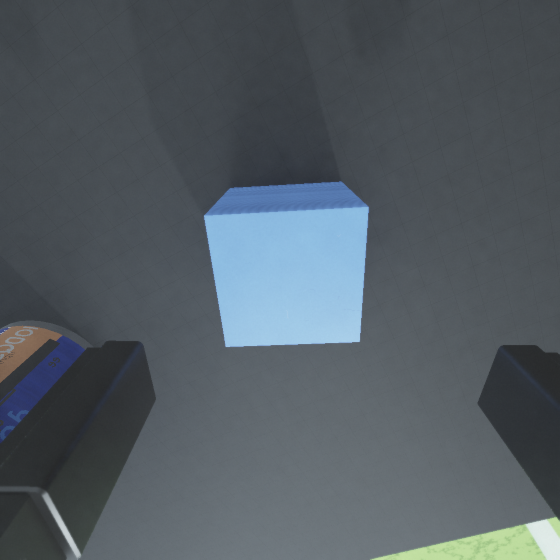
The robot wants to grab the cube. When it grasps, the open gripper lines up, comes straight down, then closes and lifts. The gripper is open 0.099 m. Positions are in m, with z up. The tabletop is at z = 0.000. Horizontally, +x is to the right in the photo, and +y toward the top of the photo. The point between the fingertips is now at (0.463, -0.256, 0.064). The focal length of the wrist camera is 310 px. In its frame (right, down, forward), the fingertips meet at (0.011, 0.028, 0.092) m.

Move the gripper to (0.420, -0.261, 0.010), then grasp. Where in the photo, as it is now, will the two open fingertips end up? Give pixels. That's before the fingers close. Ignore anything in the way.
(104, 297) and (318, 299)

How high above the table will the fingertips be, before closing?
0.010 m

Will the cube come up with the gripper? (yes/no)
no
